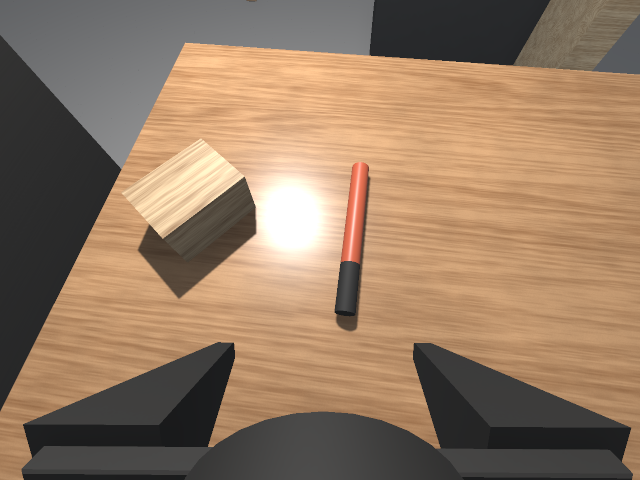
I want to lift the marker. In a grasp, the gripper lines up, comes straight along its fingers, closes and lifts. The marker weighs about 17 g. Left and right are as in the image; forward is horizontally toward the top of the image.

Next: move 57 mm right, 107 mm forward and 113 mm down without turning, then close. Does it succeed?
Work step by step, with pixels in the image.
Open fingertips: [350, 233] and [430, 233]
Their height above the table: 10 mm
Way in: a finger hits the marker at [351, 238].
Answer: No.

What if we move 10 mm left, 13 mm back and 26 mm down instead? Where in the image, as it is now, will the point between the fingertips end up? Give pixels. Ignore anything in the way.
[300, 389]

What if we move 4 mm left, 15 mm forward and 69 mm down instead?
[316, 337]

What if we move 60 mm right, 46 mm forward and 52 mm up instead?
[532, 158]

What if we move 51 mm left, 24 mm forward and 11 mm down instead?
[207, 296]

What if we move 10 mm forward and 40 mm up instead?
[323, 292]

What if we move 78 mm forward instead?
[322, 179]

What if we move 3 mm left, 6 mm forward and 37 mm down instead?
[316, 345]

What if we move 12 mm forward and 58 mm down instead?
[323, 339]
